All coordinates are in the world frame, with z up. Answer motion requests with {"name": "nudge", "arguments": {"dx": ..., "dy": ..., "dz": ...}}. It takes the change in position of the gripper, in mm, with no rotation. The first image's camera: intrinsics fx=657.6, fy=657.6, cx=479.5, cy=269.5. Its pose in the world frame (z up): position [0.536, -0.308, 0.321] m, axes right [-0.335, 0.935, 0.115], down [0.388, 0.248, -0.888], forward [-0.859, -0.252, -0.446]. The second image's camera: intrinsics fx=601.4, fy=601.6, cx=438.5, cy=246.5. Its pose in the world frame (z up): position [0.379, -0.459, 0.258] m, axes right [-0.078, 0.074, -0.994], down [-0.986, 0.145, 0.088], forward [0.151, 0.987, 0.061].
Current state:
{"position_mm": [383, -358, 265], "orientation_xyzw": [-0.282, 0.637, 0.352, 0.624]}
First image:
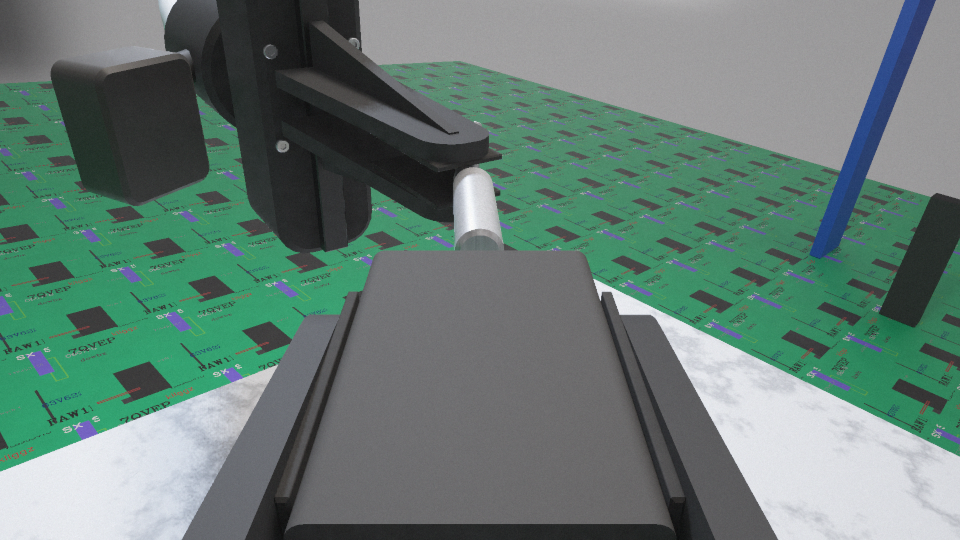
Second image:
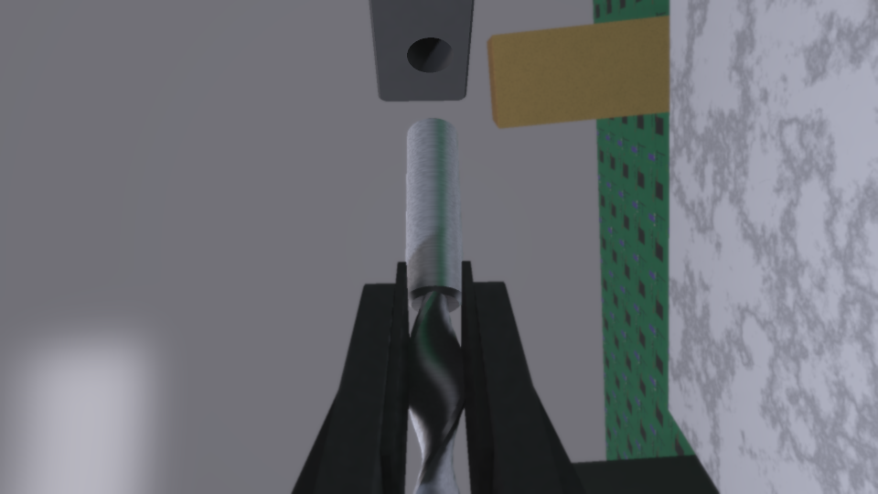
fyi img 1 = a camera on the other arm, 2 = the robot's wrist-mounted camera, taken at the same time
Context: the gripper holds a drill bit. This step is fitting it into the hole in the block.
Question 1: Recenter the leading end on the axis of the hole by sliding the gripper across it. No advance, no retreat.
{"name": "nudge", "arguments": {"dx": -1, "dy": 2, "dz": 0}}
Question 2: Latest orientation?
[-0.282, 0.637, 0.352, 0.624]
